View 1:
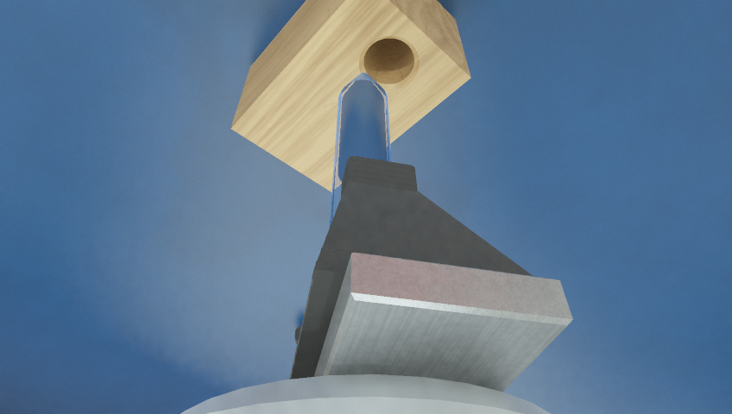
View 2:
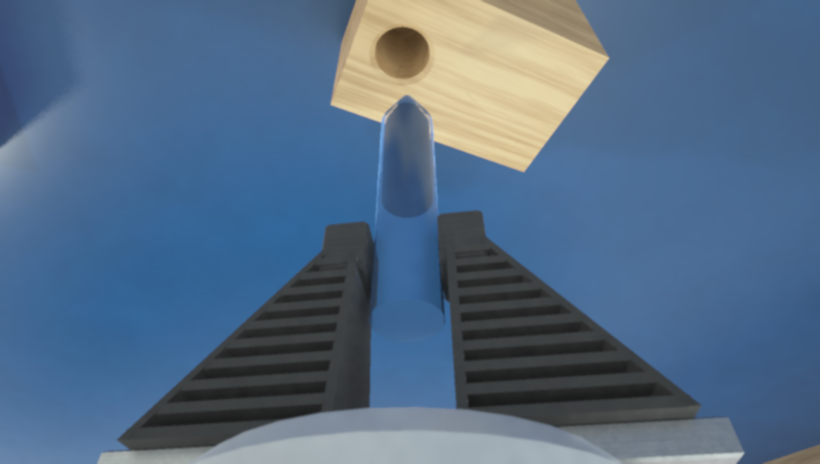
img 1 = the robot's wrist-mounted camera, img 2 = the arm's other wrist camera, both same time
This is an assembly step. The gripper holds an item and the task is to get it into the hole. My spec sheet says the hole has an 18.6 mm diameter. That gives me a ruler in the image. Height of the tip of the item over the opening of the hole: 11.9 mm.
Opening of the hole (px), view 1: (389, 64)
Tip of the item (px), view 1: (363, 77)
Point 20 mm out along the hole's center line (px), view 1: (390, 95)
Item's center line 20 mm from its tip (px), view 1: (363, 111)
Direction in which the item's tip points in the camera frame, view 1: [0.00, -0.72, 0.70]
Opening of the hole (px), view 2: (402, 56)
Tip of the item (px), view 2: (407, 100)
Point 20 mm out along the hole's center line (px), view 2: (402, 87)
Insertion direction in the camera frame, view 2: [-0.01, -0.72, 0.70]
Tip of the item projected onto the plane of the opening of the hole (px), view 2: (406, 81)
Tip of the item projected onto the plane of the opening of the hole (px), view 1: (363, 60)
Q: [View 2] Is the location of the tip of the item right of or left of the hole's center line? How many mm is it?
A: 1 mm right
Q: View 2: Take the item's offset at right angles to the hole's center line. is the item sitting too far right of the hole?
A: yes
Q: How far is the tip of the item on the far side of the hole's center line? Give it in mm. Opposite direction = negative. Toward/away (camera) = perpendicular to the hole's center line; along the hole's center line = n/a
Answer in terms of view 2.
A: 9
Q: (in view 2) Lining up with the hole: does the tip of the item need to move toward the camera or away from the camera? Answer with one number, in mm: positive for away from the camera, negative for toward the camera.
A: -9
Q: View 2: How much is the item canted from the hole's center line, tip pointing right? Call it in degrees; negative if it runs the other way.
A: 0
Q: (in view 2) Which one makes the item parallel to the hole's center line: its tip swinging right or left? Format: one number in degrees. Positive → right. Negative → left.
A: 0
